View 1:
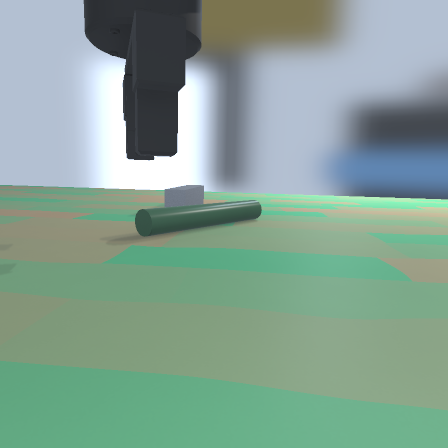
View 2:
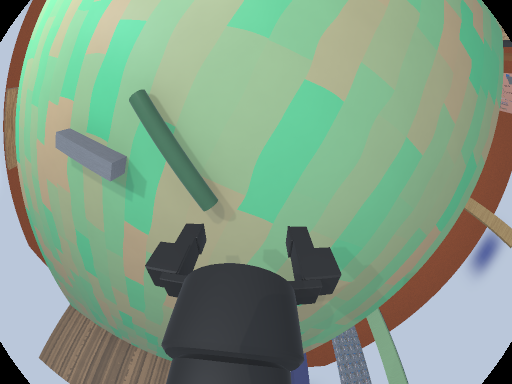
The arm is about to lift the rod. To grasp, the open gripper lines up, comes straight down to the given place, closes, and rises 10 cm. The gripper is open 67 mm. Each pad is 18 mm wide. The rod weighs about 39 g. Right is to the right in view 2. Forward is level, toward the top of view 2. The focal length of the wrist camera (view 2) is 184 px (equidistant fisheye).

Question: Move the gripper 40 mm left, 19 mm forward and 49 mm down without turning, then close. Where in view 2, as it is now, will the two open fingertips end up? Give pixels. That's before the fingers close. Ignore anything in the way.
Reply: (179, 187) and (241, 188)

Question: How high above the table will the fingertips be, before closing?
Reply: 6 mm

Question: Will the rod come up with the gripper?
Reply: Yes.
